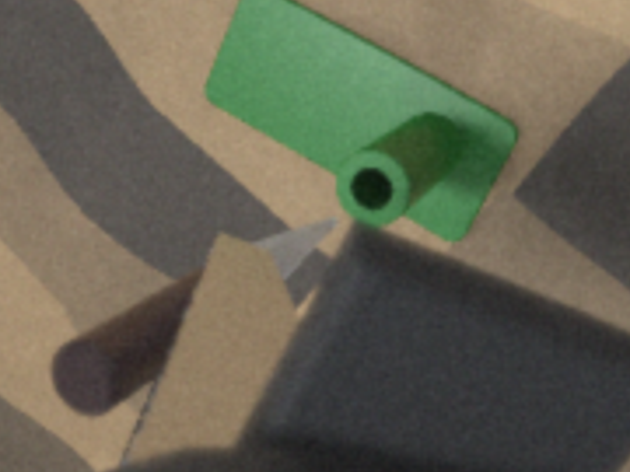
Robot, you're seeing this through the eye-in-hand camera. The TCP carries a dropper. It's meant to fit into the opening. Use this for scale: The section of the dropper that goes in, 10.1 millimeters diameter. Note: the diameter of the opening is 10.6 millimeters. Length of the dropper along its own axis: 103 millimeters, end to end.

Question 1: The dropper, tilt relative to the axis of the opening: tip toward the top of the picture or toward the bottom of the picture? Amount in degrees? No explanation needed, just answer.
Down, 5 degrees

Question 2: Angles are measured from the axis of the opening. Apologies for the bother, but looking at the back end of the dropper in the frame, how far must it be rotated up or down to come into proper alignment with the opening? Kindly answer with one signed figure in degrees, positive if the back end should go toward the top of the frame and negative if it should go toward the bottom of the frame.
-5°

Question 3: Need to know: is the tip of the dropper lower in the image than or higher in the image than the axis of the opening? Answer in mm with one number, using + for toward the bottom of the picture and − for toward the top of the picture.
+0.3

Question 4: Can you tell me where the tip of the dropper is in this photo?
[333, 221]

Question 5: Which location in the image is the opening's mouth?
[371, 189]

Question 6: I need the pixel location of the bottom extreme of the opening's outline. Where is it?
[371, 210]

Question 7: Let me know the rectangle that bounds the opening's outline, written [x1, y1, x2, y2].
[350, 167, 393, 210]

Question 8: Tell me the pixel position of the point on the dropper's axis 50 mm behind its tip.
[240, 279]

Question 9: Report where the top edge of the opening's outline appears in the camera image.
[372, 167]

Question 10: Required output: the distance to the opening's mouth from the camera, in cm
25.5 cm

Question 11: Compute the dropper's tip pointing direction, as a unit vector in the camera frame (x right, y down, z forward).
[0.37, -0.29, 0.88]

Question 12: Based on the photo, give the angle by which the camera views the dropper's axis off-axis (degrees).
22 degrees

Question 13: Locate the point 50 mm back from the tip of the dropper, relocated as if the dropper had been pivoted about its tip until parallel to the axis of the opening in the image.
[229, 300]

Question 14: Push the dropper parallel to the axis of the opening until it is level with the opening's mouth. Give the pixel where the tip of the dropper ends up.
[374, 190]
